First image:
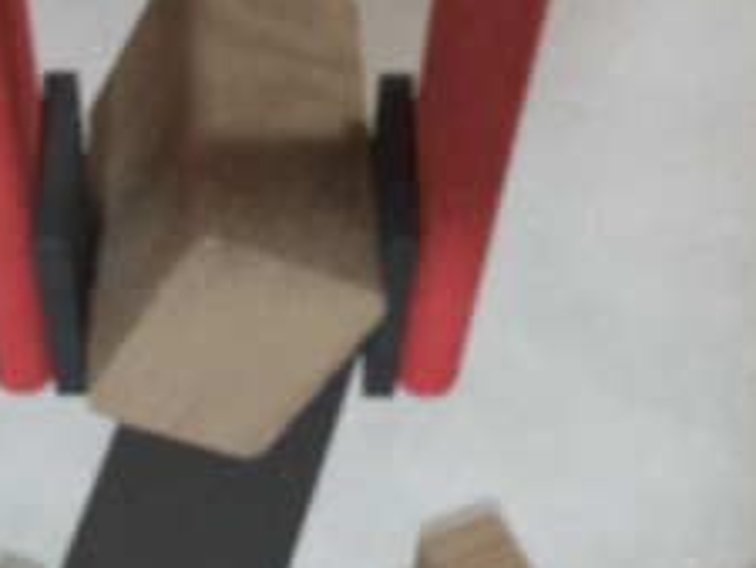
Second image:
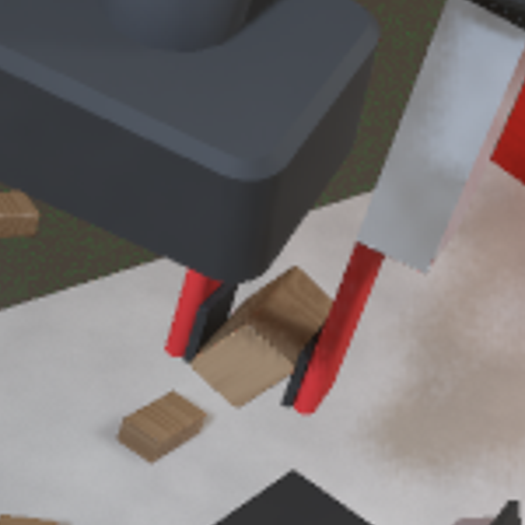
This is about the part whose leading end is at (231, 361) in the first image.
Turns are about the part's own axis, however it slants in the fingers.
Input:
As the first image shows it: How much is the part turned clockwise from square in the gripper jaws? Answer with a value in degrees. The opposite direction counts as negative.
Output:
28
